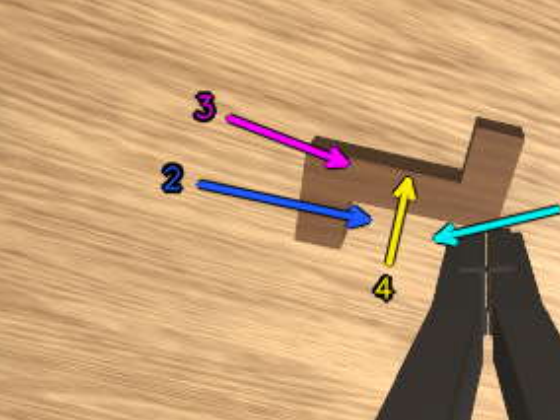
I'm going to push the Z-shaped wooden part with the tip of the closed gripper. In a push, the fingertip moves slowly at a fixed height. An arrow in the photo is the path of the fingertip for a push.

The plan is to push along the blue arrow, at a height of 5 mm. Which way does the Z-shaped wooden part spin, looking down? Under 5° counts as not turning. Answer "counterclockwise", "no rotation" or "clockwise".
counterclockwise
